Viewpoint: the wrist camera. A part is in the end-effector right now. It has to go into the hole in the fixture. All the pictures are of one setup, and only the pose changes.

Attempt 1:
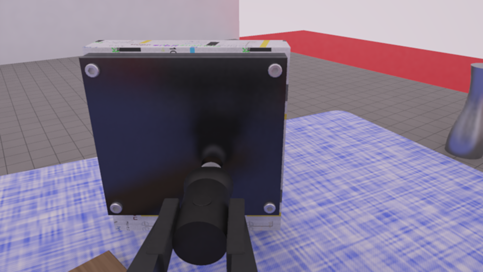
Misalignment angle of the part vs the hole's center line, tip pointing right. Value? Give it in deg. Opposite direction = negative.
0.0
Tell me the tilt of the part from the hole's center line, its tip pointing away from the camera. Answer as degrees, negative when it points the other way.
0.2
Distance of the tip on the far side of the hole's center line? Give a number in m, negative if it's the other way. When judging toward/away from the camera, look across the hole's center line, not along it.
0.0000
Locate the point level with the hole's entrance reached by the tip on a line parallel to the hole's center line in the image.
[212, 165]
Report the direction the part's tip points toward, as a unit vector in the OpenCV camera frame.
[0.00, -0.41, 0.91]
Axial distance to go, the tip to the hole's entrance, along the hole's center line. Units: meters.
0.0053 m

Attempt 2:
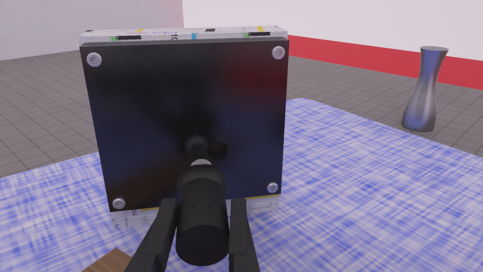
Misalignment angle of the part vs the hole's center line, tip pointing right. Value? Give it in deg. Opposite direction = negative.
4.6
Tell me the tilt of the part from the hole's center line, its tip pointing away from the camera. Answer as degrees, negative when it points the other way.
-2.4
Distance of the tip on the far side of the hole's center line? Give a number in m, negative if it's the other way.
0.0022
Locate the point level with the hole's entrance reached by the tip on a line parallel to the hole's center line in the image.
[199, 158]
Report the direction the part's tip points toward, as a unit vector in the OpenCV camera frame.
[-0.11, -0.46, 0.88]
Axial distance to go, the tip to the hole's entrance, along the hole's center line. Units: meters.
0.0093 m

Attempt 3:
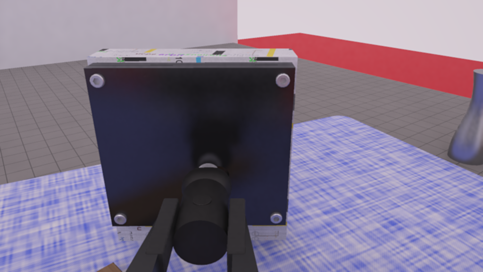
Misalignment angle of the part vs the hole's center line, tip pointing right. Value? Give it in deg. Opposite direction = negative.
-1.3
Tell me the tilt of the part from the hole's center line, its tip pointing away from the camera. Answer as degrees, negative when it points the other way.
1.1
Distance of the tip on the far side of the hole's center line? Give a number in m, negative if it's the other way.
-0.0023
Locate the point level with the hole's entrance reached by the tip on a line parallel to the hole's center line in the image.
[208, 170]
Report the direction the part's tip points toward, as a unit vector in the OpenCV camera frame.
[-0.03, -0.39, 0.92]
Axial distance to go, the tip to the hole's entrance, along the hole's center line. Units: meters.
0.0012 m

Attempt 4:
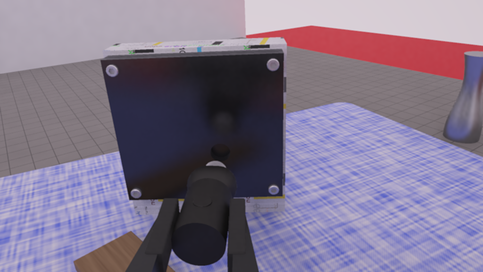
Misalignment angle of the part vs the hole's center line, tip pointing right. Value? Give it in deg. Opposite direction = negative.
2.1
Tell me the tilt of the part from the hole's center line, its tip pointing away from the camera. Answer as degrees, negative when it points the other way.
-1.2
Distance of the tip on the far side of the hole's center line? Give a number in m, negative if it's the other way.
-0.0042
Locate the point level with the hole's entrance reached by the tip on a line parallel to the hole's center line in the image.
[219, 145]
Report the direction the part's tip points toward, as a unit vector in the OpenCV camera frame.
[0.06, -0.43, 0.90]
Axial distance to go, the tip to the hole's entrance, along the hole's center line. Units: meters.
0.0266 m

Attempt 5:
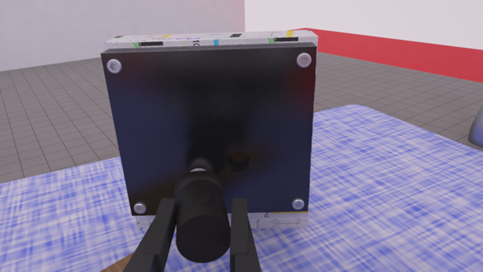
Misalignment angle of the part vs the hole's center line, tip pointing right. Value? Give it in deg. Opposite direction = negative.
-7.9
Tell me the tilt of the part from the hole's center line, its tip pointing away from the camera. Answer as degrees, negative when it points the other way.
7.1
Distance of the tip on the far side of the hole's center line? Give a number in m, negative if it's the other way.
0.0105
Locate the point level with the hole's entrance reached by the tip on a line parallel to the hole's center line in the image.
[198, 175]
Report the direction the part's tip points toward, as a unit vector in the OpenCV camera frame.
[-0.15, -0.31, 0.94]
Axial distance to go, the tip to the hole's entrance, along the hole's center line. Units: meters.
0.0016 m

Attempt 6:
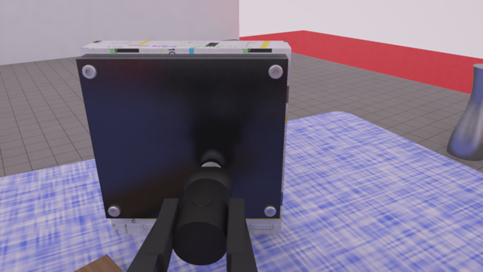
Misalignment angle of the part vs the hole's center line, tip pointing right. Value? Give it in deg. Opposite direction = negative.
0.0
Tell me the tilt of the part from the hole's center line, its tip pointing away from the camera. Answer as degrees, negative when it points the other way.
0.0
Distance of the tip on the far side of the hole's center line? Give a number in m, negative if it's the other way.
0.0000
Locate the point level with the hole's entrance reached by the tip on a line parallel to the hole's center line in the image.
[211, 168]
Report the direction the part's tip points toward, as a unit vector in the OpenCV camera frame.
[0.00, -0.41, 0.91]
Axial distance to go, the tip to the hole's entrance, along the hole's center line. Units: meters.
0.0022 m

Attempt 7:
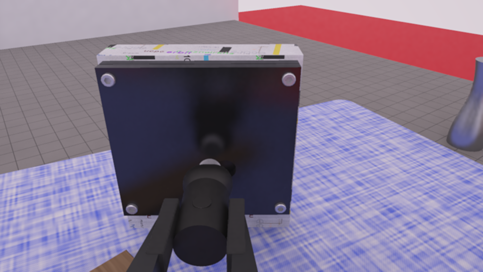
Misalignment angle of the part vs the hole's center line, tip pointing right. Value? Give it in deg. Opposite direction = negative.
-0.1
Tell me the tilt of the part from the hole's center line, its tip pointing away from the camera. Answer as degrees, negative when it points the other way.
0.5
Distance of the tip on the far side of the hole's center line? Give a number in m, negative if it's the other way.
-0.0061
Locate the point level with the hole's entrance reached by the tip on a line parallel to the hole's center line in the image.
[211, 158]
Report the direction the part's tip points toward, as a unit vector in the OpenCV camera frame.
[-0.01, -0.46, 0.89]
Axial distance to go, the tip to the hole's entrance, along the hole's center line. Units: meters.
0.0084 m

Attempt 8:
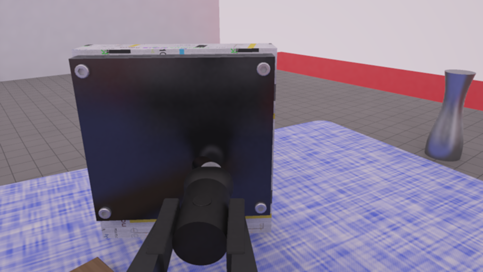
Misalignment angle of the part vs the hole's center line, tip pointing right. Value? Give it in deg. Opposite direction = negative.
3.0
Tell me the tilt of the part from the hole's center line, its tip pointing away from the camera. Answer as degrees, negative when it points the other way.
-3.7
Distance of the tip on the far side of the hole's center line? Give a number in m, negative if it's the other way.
-0.0008
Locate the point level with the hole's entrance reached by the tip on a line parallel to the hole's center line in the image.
[211, 165]
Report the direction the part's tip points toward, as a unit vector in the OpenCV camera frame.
[0.00, -0.41, 0.91]
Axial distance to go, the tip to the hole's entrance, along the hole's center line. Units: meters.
0.0060 m
